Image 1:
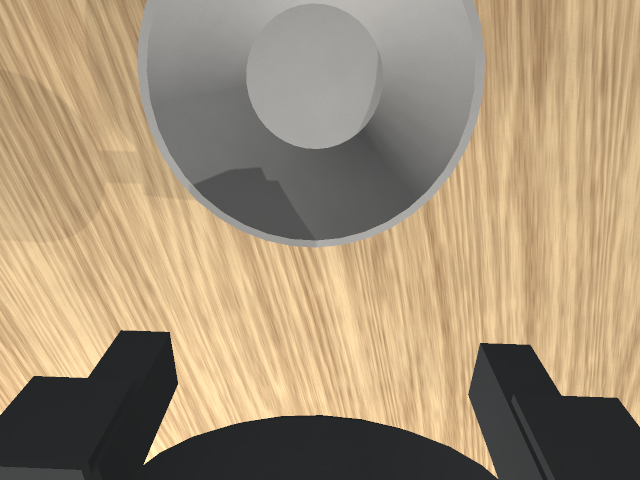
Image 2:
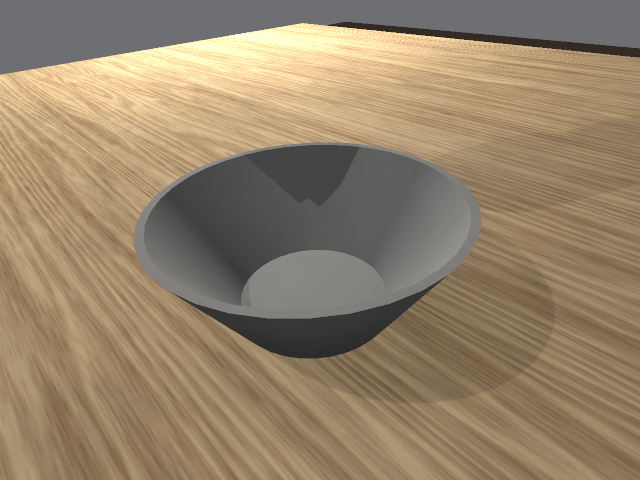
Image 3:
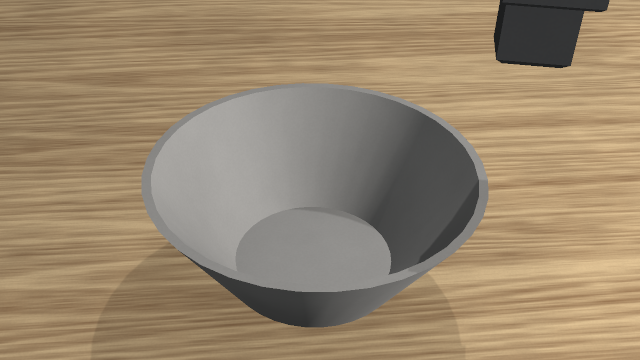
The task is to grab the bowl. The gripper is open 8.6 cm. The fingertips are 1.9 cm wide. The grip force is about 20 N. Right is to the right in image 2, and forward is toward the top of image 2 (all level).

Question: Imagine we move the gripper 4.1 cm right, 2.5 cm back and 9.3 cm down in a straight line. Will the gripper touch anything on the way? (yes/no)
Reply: yes
